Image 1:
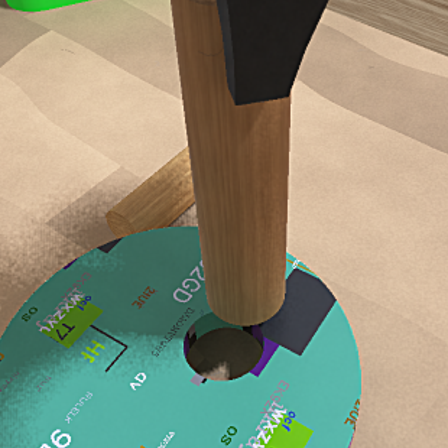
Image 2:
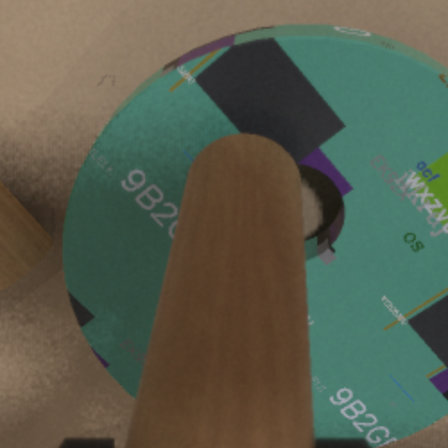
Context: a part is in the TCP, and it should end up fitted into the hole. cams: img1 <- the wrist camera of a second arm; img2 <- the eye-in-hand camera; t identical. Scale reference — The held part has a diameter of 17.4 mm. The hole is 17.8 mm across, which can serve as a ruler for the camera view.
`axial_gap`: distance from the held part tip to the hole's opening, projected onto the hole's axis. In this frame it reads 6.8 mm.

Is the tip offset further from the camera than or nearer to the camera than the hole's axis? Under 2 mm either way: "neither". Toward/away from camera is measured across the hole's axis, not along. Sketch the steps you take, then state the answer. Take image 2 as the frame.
Image 2: tip at (243, 188), hole at (289, 214)
Image 1: tip at (245, 291), hole at (223, 343)
Let g be the gap along the axis, d the offset away from image 2's camera, and s the offset to the right in image 2
s ≈ -7.3 mm
In image 2 it looks -3.9 mm out along the axis: 0.43 g + 0.9 d + 0.05 s = -3.9
In image 1 it looks 10.6 mm out along the axis: 0.52 g - 0.12 d - 0.84 s = 10.6
Solving: g = 6.9 mm, d = -7.2 mm
So: Nearer

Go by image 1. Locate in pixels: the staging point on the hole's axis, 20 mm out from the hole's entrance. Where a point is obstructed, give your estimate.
(218, 289)

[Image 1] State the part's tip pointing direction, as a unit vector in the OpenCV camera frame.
[0.00, 0.69, 0.73]

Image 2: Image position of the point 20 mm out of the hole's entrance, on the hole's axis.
(288, 275)

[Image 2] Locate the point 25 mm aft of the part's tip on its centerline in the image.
(236, 268)

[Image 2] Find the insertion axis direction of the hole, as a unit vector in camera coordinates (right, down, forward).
[0.08, -0.52, 0.85]

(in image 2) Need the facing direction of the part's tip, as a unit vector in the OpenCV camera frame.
[0.06, -0.52, 0.85]

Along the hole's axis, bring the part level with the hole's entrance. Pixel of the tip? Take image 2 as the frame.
(245, 171)

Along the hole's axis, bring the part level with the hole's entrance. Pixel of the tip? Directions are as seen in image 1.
(246, 309)

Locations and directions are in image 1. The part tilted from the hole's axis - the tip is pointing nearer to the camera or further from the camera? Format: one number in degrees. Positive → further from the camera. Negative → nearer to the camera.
1
